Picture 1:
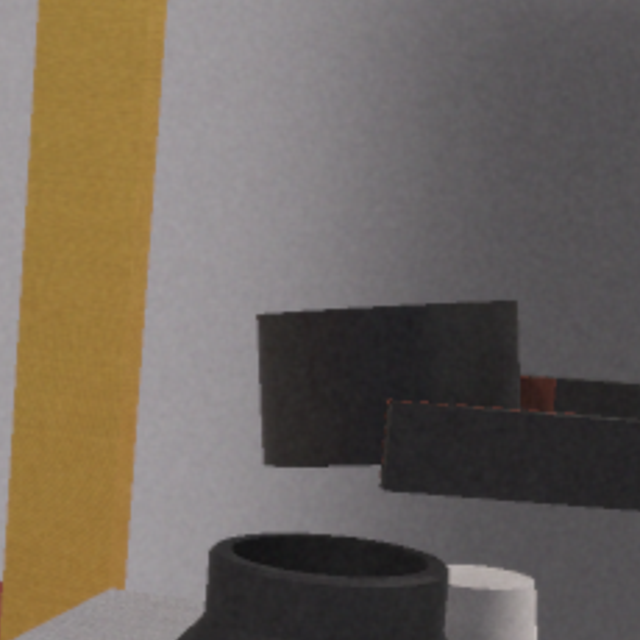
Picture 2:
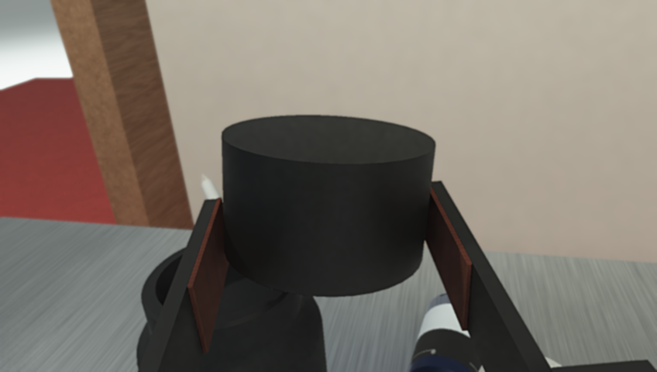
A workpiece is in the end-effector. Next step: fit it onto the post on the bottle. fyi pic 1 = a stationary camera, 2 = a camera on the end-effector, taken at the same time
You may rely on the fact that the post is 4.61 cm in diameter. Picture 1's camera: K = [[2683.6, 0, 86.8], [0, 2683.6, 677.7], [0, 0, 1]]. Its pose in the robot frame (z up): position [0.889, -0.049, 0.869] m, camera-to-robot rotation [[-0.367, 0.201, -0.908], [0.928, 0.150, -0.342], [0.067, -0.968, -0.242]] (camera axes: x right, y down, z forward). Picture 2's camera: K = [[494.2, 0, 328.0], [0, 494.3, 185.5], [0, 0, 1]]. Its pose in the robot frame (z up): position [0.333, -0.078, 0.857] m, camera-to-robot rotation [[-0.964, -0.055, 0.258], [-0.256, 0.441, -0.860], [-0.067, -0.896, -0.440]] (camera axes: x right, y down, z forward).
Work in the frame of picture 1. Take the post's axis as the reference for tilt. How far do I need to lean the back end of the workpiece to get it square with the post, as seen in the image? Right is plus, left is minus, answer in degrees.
8°
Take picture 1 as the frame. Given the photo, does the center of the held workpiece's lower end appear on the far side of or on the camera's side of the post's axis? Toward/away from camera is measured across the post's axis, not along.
far side
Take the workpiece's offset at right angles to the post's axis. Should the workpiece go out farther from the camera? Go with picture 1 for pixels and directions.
No
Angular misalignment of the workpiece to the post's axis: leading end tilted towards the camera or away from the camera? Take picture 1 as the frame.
towards
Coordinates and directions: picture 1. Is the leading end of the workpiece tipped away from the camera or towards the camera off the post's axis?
towards
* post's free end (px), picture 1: [329, 556]
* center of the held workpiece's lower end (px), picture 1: [392, 459]
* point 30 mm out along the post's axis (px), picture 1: [343, 400]
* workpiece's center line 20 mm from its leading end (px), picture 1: [388, 359]
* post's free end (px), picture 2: [220, 274]
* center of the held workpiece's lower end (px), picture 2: [323, 245]
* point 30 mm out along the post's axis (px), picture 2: [202, 184]
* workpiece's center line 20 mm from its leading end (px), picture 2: [327, 173]
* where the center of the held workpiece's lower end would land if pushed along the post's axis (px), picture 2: [327, 290]
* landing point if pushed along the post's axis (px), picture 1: [385, 530]
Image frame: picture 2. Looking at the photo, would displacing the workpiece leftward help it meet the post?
Yes
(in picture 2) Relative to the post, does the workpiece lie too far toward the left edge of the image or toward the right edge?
It lies too far toward the right edge.
